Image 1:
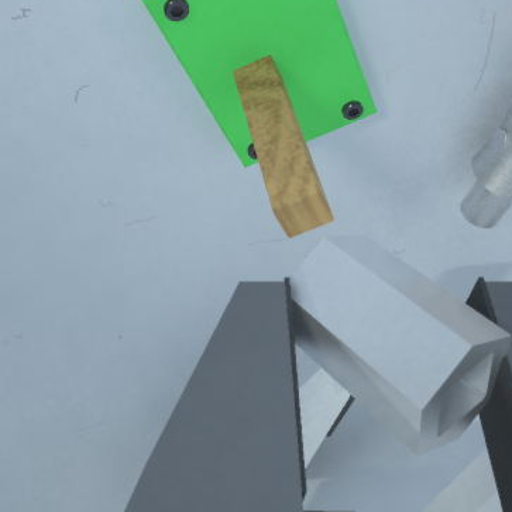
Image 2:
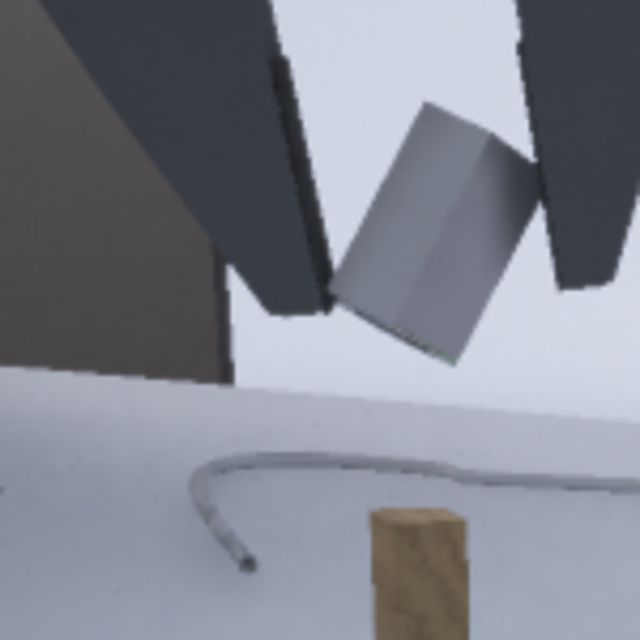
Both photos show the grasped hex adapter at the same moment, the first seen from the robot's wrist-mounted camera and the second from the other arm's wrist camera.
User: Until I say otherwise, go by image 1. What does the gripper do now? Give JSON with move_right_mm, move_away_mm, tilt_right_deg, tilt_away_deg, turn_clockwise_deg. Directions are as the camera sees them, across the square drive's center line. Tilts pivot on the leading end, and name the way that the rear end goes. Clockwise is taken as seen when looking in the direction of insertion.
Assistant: {"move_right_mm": 0.3, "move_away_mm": 10.2, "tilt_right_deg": -29, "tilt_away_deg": 4, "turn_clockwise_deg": -21}
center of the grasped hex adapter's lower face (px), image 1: (323, 282)
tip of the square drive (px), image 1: (304, 216)
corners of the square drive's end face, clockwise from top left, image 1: (272, 211), (320, 192), (334, 220), (288, 238)
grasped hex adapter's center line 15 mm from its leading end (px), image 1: (396, 340)
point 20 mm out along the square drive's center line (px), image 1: (333, 306)
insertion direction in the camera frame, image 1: [-0.16, -0.70, 0.70]
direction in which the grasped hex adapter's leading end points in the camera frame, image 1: [-0.58, -0.42, 0.70]
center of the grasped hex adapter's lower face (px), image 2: (391, 331)
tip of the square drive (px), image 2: (418, 514)
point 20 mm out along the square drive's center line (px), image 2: (413, 353)
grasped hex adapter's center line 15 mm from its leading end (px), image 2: (445, 227)
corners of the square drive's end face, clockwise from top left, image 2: (367, 509), (441, 506), (469, 519), (393, 523)
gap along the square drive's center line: 22 mm
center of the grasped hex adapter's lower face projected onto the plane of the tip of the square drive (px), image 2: (397, 500)
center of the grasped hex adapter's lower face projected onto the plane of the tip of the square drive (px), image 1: (291, 182)
